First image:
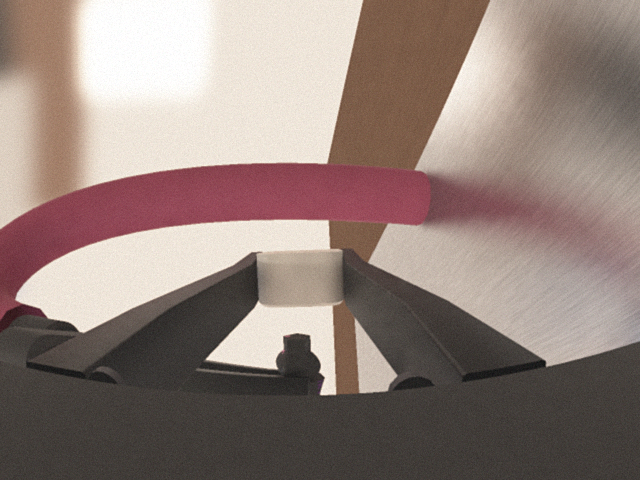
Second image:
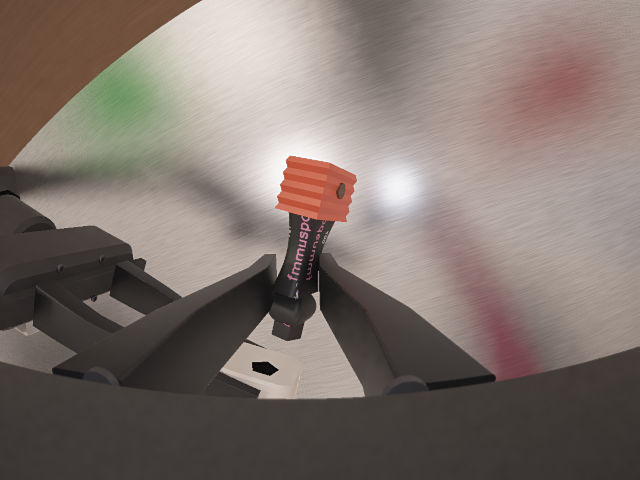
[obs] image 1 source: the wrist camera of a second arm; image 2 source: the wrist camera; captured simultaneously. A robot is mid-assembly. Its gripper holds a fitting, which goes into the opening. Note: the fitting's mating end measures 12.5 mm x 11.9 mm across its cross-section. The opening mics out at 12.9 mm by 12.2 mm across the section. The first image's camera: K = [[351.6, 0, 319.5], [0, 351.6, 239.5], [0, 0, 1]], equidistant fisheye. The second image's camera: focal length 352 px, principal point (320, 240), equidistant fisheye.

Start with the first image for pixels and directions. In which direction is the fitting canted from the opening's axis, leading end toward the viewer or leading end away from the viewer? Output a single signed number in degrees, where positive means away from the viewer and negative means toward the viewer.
0
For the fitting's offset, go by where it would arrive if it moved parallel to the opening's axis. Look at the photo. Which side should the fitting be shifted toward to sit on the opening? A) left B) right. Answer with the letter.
A
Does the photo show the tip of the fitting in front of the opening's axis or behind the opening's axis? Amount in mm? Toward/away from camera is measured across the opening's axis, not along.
behind, 5.8 mm
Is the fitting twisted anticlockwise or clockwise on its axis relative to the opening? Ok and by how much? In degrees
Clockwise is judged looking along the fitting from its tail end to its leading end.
clockwise, 19°
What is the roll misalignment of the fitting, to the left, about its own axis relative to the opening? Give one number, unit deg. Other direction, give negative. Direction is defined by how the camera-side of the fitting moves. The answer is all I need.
-19
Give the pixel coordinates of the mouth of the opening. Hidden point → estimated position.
(293, 298)
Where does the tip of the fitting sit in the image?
(296, 336)
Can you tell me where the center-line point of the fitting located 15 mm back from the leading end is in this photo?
(298, 367)
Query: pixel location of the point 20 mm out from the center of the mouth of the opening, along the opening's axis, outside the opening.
(295, 343)
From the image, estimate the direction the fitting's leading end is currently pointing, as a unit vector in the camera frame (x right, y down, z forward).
[-0.04, -1.00, 0.00]
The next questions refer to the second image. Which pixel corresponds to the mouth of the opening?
(264, 368)
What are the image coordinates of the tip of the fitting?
(285, 334)
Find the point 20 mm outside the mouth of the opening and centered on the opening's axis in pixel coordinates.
(272, 327)
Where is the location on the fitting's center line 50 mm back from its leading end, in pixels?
(312, 218)
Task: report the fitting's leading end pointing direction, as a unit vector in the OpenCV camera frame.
[-0.23, 0.97, 0.12]
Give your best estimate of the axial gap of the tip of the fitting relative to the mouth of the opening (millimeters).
18.3 mm
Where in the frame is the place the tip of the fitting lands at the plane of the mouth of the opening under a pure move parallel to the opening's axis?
(277, 371)
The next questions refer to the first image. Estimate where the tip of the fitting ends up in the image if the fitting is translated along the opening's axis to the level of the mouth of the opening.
(294, 296)
